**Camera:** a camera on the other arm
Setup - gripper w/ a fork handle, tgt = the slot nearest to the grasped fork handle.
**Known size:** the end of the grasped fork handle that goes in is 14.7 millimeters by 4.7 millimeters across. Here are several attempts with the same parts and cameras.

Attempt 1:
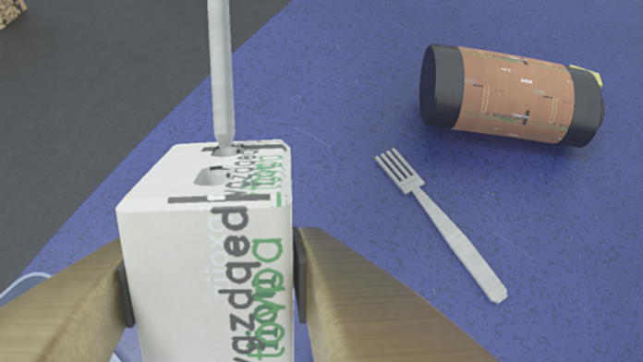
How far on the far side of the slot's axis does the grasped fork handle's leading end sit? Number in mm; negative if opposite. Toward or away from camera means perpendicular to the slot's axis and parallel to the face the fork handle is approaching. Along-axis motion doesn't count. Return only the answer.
-4
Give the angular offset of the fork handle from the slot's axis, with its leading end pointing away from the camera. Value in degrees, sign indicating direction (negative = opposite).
-8
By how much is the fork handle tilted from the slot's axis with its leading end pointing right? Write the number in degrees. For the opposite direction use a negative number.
-1

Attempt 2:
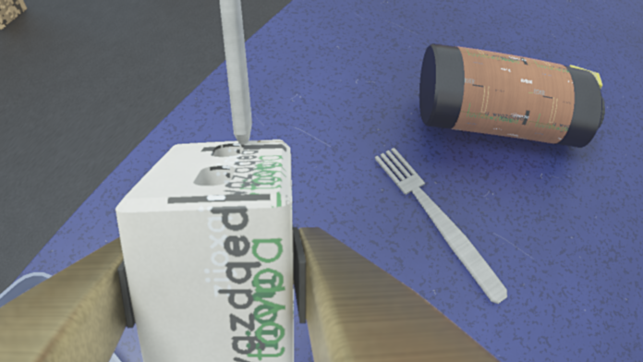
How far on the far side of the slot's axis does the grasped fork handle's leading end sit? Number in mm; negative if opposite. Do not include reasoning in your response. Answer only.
+5
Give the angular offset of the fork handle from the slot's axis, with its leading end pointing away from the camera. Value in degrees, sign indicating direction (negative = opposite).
+6
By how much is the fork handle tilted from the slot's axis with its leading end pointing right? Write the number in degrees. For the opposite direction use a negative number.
+2

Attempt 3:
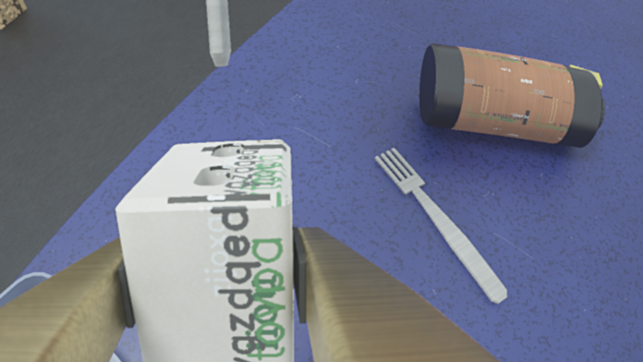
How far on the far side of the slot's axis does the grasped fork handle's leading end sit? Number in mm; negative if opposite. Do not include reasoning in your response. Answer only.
0
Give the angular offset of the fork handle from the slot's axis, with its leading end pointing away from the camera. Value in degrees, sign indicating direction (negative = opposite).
0
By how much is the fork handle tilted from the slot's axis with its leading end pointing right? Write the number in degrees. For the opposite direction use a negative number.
0

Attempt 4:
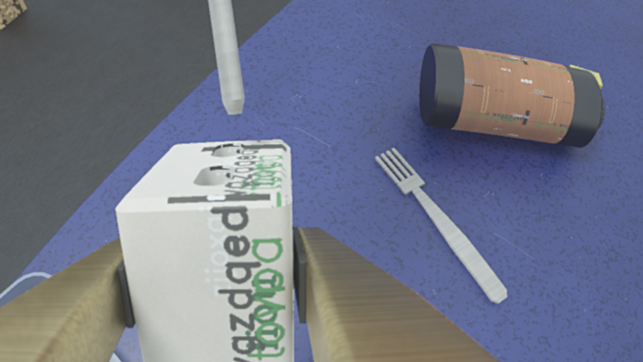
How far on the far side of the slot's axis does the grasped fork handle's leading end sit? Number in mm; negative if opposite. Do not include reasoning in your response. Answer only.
-3
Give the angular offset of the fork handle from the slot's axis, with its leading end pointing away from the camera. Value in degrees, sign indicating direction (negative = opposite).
-8
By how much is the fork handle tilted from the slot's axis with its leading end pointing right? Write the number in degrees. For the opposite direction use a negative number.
+4

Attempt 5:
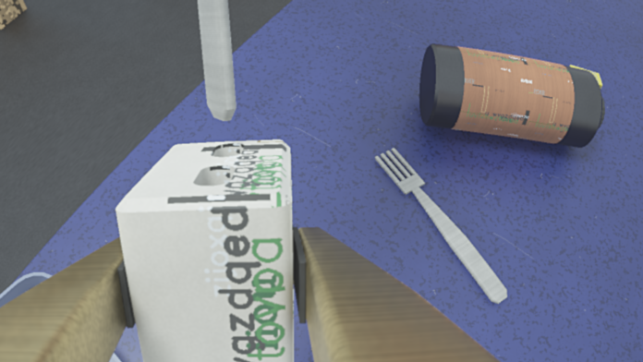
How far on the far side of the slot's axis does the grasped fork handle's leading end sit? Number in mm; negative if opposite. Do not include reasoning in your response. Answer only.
+7
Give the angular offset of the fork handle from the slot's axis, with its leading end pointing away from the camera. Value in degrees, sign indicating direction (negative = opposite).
+4
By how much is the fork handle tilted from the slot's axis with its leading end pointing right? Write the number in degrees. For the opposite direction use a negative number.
+1

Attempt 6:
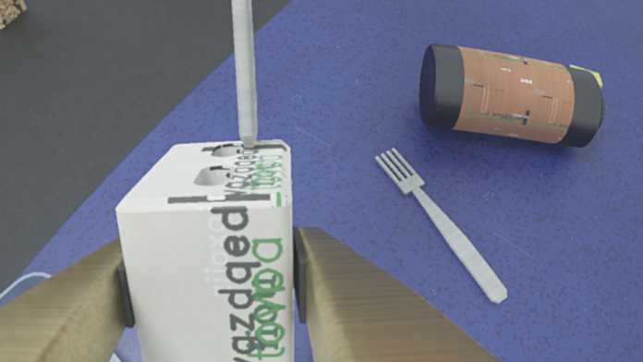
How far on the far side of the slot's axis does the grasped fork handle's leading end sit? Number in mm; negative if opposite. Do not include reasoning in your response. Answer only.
-1
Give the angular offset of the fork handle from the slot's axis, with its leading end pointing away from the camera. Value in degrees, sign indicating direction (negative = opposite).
-2
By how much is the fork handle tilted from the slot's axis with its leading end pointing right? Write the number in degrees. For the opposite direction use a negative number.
0
